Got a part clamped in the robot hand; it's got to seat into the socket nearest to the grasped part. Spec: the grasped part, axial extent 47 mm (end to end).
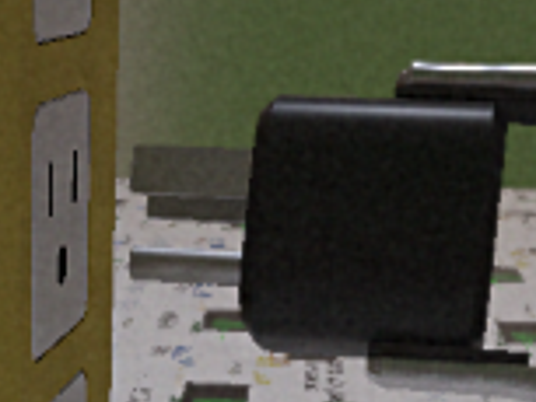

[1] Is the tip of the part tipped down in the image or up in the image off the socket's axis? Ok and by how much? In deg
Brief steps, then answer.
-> Tip at (136, 220)
30 mm back along its center line: (360, 231)
If it were straight, that would be at (360, 231)
The difference has a component of 0.0 px up in the image
At about 7.78 px/mm, that's 0.0 / 7.78 = 0.0 mm
Its back end leans asin(0.0 / 30) = 0° that way
=> 0°
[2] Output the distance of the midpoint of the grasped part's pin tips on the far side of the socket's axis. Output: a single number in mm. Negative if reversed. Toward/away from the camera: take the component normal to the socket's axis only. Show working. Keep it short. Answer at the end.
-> Tip at (136, 220), socket at (62, 221)
Gap along the axis ≈ 9.2 mm
Pushed straight in, it lands at (70, 216)
Its miss has a component of 7.9 px away from the camera
Scale that way ≈ 1.8 px/mm
Offset = 7.9 / 1.8 = 4.4 mm
=> +4.4
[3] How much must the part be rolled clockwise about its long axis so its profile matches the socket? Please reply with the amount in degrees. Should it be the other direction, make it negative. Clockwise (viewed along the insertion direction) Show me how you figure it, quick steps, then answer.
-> Across its tip, its midline runs from (129, 279) to (142, 160)
Matched to the socket, that would run from (134, 280) to (137, 158)
So it's rolled about 24° clockwise
=> -24
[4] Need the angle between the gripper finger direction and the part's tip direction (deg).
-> 0°
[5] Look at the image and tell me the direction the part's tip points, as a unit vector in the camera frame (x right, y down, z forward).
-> [-0.97, -0.10, 0.24]
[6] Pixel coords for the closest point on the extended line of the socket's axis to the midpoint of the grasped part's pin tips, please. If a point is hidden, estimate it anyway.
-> (129, 225)
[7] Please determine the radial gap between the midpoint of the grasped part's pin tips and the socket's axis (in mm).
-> 4.5 mm
